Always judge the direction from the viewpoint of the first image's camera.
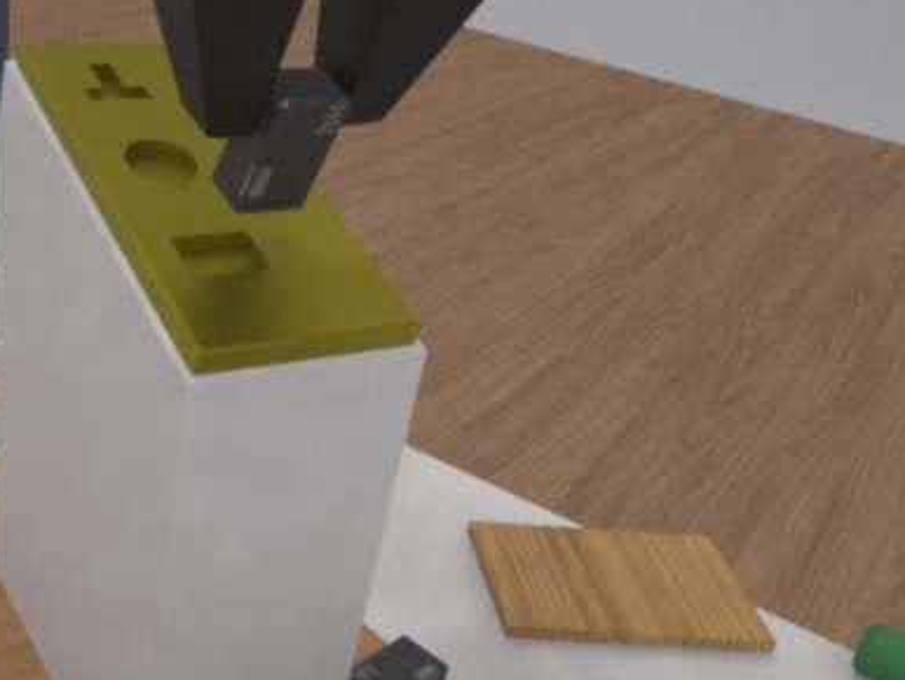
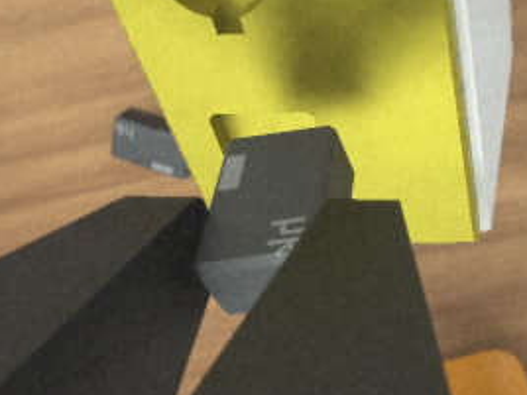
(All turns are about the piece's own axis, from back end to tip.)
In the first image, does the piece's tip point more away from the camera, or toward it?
away
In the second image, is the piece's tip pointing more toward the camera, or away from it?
away
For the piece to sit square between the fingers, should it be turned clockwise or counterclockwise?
clockwise
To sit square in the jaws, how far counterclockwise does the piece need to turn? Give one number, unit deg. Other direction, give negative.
-5
